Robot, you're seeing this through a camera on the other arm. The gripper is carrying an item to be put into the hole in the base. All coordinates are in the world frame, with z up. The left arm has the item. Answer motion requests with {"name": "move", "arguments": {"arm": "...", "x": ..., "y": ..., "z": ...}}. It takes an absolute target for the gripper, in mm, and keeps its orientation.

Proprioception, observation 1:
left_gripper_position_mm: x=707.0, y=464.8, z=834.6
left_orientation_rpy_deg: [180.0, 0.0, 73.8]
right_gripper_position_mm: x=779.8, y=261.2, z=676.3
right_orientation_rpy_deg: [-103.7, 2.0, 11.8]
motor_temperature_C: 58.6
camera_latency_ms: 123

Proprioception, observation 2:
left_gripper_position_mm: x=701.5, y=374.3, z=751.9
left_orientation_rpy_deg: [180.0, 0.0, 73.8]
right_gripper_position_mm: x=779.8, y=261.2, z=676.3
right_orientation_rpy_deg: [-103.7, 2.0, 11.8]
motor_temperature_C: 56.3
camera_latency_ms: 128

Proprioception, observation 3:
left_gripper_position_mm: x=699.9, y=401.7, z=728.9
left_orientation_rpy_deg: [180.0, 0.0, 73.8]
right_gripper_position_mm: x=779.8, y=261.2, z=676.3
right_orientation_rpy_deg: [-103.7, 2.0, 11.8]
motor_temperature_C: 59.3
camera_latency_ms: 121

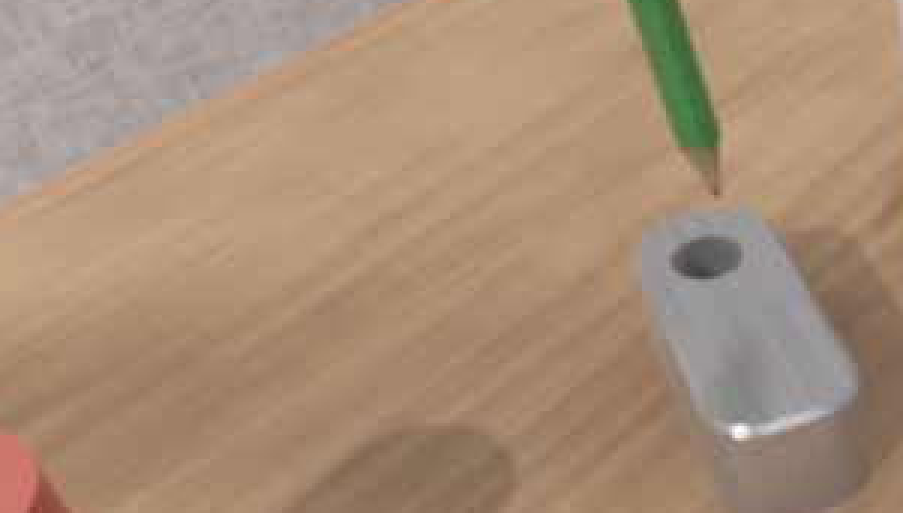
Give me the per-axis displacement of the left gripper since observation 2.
x=-1.6, y=27.4, z=-23.0
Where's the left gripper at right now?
x=699.9, y=401.7, z=728.9
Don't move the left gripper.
{"name": "move", "arguments": {"arm": "left", "x": 699.9, "y": 401.7, "z": 728.9}}
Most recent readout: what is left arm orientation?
[180.0, 0.0, 73.8]
